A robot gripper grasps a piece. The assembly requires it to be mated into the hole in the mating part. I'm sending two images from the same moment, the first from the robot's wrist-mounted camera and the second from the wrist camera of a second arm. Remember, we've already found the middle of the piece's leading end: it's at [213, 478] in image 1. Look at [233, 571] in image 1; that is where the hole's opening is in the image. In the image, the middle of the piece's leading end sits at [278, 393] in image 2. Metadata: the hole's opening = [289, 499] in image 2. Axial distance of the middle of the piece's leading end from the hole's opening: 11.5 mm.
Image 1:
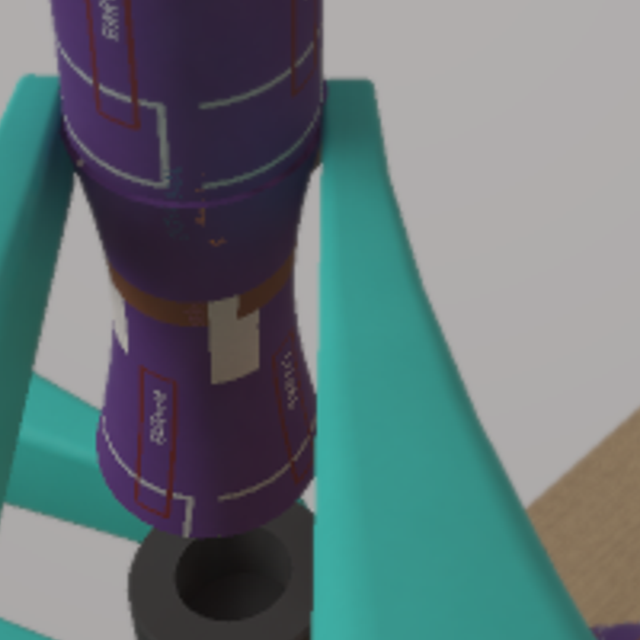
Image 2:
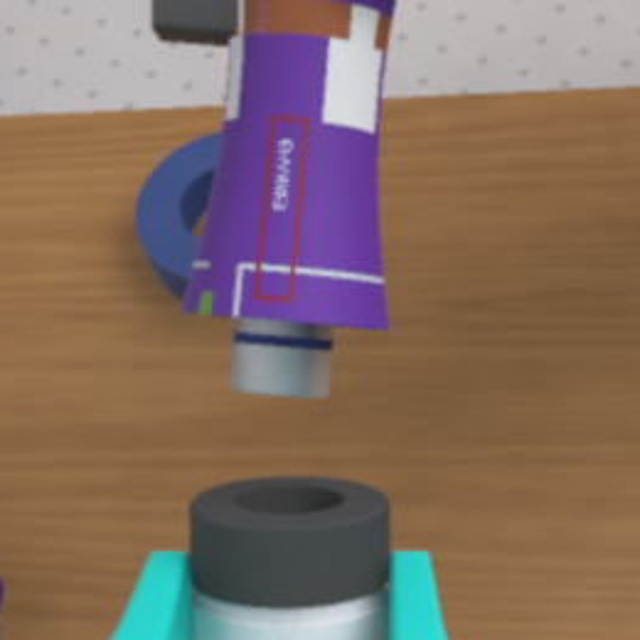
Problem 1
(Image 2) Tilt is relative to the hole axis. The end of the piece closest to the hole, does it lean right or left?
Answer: It leans left.
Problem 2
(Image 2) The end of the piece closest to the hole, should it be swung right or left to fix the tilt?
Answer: It should be swung right.
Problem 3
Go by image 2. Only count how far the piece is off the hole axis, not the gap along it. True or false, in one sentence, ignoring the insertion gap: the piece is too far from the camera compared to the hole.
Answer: False, it is not too far from the camera.
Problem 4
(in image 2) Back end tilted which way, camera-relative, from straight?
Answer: Away from the camera.
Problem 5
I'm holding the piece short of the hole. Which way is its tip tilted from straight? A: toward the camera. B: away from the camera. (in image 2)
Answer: A
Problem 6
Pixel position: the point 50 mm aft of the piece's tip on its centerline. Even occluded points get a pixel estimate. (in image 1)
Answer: [194, 126]
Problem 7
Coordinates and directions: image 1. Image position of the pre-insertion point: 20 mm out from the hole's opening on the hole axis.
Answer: [210, 427]
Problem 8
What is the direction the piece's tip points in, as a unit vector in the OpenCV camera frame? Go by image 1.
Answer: [-0.02, 0.75, 0.66]
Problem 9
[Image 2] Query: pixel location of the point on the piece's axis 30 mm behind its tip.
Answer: [303, 98]
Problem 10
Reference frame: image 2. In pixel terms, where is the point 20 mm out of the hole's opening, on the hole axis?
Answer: [286, 308]
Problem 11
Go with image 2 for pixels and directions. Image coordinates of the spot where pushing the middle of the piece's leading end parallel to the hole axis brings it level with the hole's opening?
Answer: [280, 503]
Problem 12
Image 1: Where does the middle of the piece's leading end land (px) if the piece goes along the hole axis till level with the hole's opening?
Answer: [226, 559]
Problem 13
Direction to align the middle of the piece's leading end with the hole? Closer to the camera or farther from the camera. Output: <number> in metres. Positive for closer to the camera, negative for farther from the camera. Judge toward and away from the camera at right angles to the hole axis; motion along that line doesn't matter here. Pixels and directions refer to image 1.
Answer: +0.0016
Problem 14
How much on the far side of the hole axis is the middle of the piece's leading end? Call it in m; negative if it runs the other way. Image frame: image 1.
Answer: +0.0016
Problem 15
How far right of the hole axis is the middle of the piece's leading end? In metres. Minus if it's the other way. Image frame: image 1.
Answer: -0.0005
